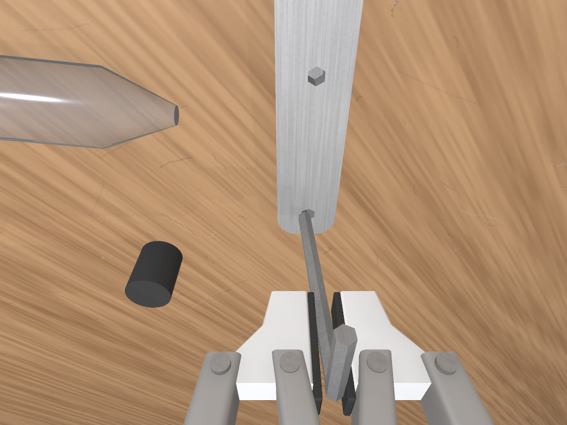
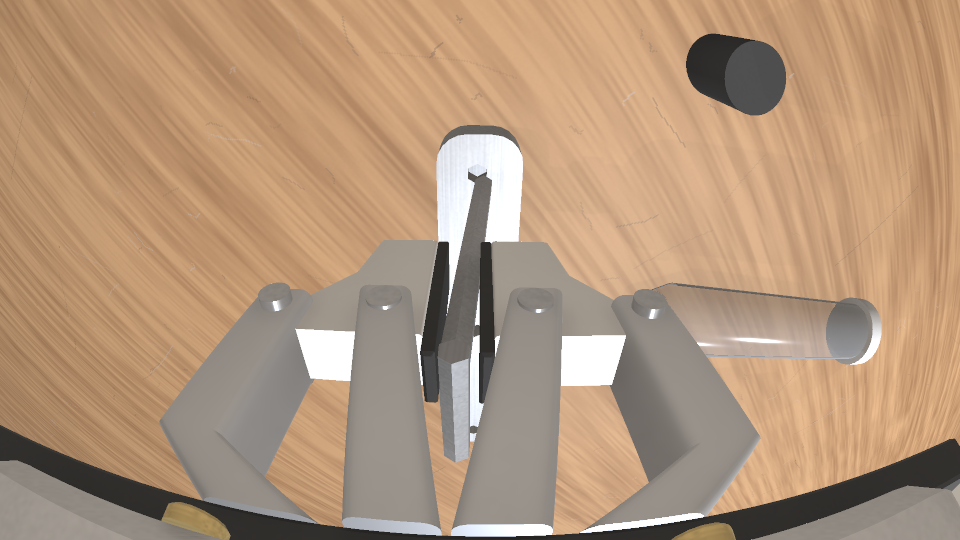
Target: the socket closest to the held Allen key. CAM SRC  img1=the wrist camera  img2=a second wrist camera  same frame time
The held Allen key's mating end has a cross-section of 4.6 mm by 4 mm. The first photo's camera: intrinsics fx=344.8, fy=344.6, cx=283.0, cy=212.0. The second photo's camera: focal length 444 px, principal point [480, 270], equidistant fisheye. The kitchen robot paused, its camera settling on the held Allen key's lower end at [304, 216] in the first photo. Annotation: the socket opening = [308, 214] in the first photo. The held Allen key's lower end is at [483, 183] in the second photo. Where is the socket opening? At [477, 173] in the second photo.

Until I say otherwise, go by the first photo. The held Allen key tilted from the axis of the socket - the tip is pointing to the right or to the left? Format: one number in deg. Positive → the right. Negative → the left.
-4.1
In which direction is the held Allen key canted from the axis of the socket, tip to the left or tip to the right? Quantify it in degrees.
4.1° left
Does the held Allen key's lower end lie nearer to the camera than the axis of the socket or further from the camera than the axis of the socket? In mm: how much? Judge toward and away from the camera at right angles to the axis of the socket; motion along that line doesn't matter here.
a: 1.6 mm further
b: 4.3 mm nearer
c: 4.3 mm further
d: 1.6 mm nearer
d
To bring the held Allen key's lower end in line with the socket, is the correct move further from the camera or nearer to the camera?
Further
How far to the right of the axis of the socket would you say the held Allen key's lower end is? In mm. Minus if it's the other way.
-1.4
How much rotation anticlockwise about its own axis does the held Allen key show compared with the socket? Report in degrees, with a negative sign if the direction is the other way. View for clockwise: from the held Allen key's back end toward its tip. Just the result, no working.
0.0
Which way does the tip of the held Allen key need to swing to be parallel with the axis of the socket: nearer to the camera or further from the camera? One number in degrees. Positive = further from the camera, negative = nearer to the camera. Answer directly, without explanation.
-1.3
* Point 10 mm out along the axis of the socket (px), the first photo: [309, 233]
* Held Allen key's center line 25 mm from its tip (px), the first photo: [313, 269]
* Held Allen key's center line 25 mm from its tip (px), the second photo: [475, 233]
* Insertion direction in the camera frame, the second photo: [0.00, -0.53, 0.85]
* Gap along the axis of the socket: 2.8 mm
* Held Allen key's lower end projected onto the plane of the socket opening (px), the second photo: [483, 179]
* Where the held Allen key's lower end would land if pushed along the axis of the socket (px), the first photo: [303, 211]
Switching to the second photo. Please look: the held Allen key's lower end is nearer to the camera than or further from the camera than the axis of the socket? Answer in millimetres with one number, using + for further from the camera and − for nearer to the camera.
1.5
